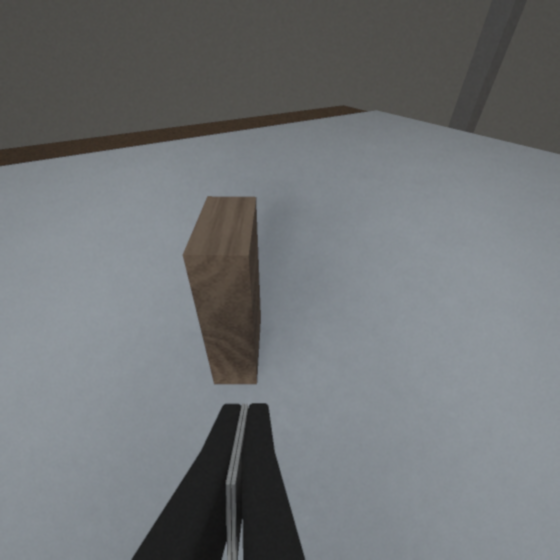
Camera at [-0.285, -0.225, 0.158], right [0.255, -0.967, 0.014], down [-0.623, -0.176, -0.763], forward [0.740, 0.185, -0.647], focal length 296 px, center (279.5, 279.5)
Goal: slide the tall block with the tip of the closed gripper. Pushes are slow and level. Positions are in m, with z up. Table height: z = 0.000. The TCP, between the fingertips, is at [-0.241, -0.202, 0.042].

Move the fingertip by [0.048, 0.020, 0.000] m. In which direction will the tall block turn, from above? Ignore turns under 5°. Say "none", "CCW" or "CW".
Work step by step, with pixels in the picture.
The push goes from [245, 431] to [240, 327].
In the picture, it goes mostly up.
The center of mass is at [233, 296]. Projected to the push's height, it's at [234, 301].
The push's line passes through the center of mass.
Pushing up, through the center of mass, slides it with almost no turn.
Answer: none
